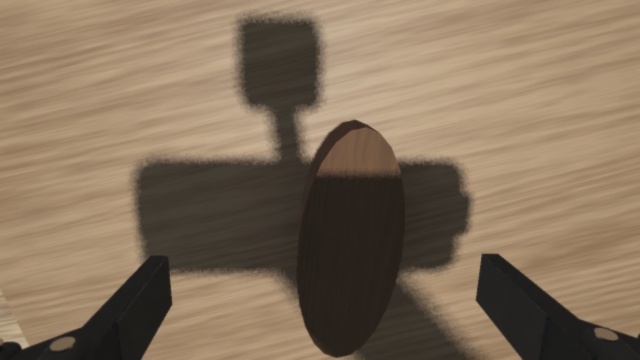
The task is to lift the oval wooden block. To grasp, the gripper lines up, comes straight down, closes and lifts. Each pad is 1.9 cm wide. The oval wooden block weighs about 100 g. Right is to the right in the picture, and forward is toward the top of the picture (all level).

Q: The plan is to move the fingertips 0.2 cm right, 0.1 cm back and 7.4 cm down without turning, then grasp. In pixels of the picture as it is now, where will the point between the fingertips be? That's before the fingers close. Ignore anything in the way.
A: (321, 212)

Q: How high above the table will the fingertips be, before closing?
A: 1.1 cm

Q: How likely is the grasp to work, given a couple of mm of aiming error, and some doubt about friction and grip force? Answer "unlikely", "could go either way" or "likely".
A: likely

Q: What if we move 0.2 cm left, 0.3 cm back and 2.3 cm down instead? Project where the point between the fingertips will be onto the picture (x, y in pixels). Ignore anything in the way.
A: (318, 257)

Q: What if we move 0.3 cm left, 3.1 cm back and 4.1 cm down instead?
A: (314, 294)

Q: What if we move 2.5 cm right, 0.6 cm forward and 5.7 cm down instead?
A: (369, 209)

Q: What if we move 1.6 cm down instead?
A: (325, 258)

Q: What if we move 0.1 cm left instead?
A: (324, 278)

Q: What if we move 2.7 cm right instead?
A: (403, 277)

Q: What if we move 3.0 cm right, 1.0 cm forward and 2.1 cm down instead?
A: (397, 230)
